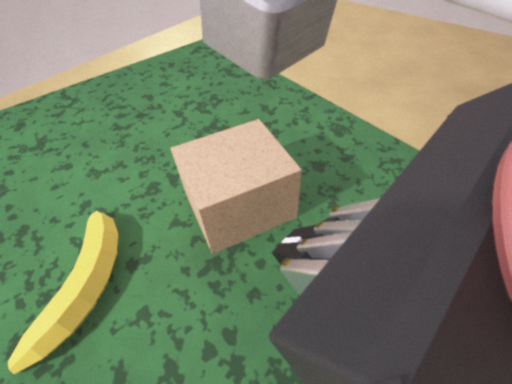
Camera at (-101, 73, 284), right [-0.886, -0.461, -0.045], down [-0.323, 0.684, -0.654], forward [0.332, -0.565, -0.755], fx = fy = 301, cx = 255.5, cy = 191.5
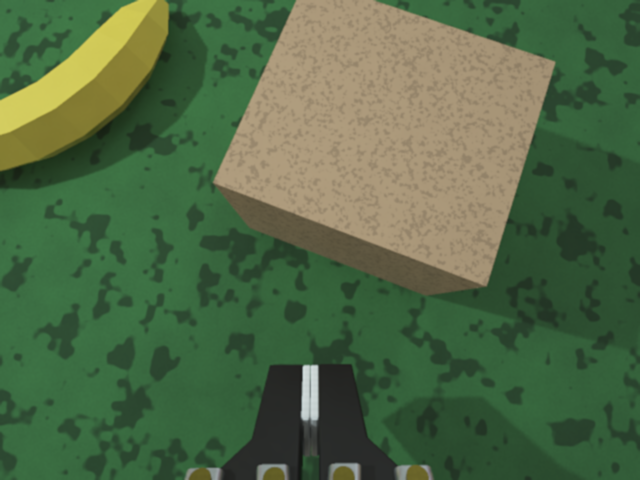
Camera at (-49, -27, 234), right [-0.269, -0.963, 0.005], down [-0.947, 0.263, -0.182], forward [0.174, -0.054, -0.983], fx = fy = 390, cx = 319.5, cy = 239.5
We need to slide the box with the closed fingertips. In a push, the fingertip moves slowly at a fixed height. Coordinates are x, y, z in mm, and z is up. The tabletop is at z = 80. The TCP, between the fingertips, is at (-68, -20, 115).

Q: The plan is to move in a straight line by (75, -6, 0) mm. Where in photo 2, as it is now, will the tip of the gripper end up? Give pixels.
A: (267, 146)

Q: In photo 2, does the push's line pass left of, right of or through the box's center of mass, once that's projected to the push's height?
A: Left of it

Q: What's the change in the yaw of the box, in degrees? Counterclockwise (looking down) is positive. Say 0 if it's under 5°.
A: -33
